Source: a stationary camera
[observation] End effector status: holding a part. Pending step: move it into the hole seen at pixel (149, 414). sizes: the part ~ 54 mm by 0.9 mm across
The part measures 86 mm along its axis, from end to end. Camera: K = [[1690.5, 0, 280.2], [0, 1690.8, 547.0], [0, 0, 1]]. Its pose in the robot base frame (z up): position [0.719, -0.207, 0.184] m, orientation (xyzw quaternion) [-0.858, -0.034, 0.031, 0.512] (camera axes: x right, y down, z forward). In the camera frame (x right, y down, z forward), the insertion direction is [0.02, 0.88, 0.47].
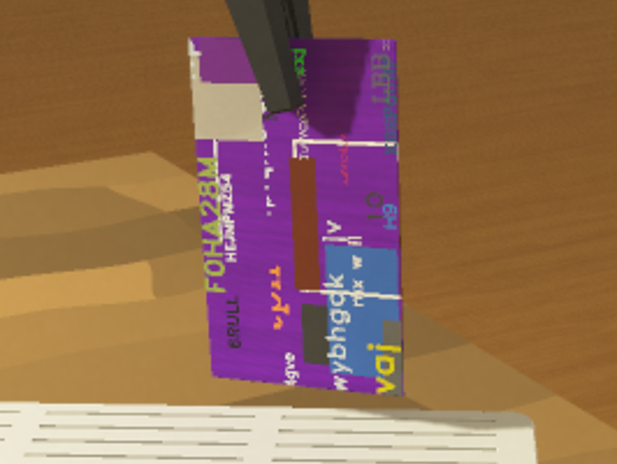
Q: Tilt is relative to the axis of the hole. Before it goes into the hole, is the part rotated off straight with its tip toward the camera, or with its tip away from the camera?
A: It's rotated with its tip toward the camera.
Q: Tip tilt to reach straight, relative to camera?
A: 4.7° away from the camera.
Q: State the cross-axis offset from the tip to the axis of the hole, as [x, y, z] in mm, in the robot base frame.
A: [-40.5, -1.7, 0.0]
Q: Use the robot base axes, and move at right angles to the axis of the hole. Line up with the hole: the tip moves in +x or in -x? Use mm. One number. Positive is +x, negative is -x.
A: -41
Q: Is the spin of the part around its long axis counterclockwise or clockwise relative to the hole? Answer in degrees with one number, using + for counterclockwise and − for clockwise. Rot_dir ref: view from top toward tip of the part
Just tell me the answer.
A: -20.8
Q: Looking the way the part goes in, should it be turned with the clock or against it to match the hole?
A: Against it
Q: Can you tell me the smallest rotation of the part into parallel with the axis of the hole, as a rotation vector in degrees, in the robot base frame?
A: [4, 2, 0]
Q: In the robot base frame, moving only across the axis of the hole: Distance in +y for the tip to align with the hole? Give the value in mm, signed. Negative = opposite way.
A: -2
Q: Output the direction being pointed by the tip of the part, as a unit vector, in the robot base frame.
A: [0.04, -0.08, -1.00]
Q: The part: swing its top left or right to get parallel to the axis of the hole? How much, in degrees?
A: Right, 1.6 degrees
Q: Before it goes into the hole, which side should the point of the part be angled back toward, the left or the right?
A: It should be angled back toward the left.
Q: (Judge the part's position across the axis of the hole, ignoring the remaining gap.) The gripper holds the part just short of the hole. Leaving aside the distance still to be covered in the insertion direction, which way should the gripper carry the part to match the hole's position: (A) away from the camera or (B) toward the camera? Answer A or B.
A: A
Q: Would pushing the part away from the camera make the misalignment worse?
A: No
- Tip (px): (305, 386)
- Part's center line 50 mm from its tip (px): (296, 191)
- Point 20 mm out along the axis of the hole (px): (145, 342)
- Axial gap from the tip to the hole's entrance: 8 mm
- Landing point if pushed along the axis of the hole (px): (306, 414)
